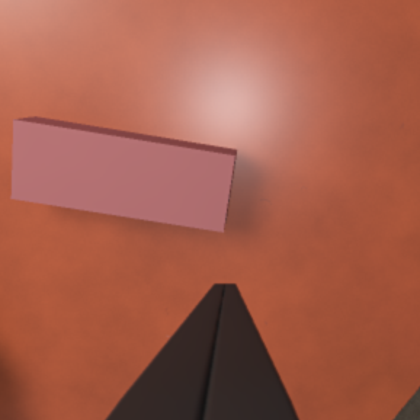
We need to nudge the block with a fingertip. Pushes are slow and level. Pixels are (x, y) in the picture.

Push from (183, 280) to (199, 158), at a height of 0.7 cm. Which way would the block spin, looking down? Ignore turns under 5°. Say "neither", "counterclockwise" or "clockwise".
counterclockwise
